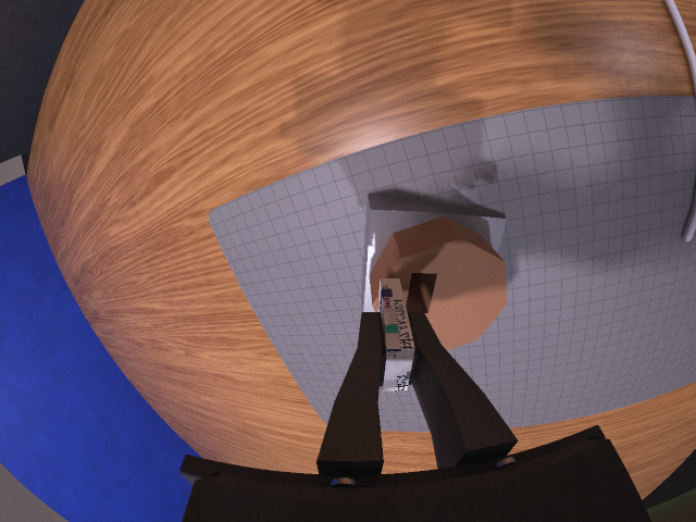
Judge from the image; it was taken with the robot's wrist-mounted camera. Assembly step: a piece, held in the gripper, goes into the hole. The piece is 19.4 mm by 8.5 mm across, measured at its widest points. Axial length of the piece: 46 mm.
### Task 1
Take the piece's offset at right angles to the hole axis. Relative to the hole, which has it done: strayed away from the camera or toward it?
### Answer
toward
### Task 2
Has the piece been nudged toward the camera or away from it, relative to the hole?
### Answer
Toward it
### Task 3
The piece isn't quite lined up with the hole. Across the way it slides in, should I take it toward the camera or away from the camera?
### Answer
away
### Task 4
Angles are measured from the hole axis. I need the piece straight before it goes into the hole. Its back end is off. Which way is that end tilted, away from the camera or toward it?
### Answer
Toward the camera.
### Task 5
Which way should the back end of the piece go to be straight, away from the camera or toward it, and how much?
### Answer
Away from the camera, 5.4 degrees.
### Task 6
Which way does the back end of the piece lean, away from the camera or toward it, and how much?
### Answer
Toward the camera, 5.4 degrees.
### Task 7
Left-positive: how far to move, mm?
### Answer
-14.6 mm
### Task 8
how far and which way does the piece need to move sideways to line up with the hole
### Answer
14.6 mm right
